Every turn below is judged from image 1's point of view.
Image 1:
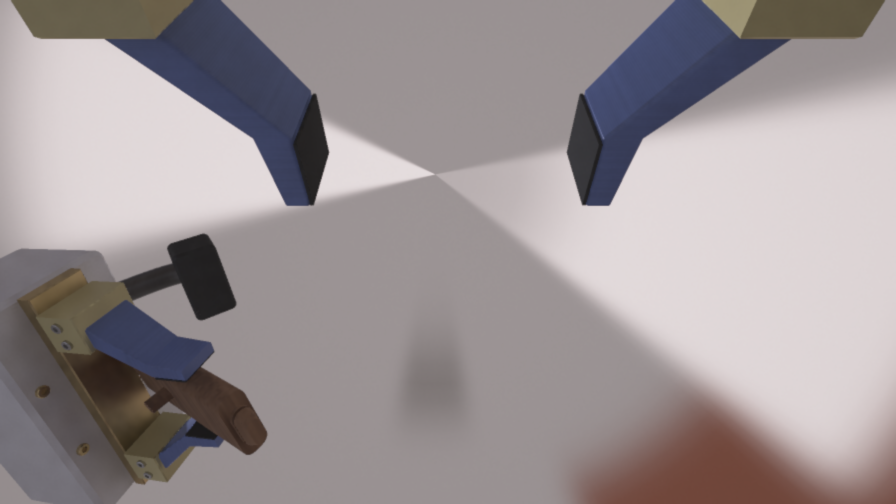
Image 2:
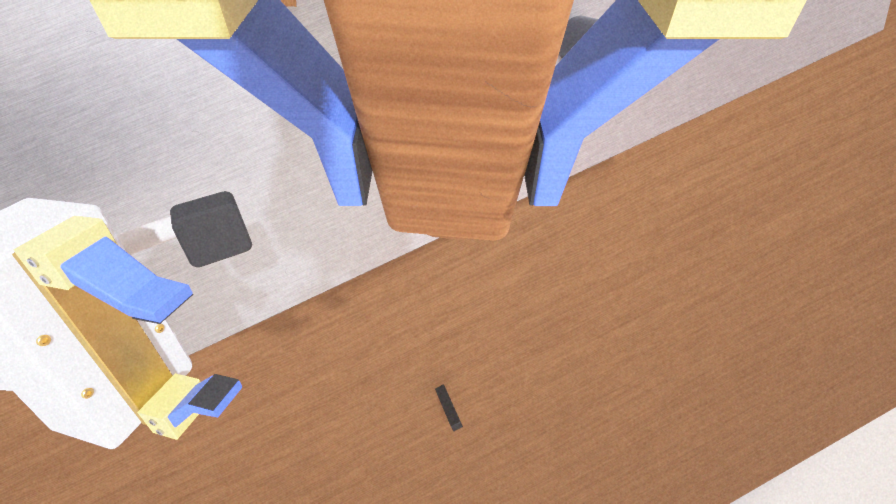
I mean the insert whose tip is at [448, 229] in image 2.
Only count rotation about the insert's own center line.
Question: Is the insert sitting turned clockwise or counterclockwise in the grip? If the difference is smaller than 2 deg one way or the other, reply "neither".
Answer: counterclockwise
